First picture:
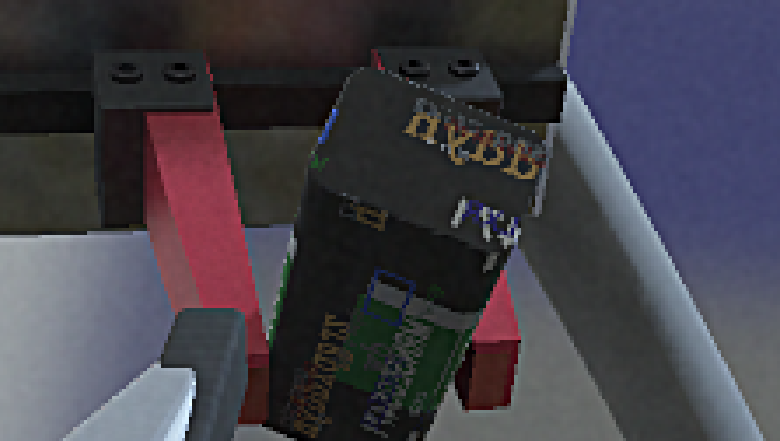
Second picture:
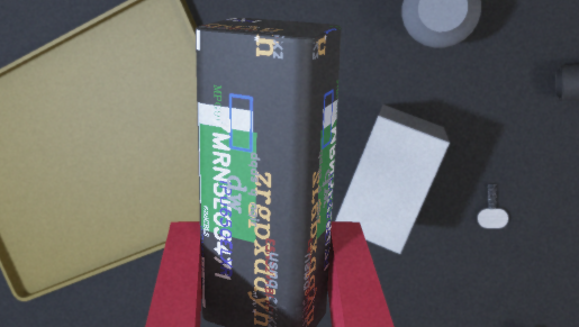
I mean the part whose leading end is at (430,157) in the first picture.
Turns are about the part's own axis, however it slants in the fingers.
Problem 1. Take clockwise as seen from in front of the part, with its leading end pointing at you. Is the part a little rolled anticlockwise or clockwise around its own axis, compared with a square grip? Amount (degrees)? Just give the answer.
clockwise, 28 deg
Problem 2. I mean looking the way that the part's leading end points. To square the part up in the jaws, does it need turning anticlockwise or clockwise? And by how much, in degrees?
clockwise, 28 deg
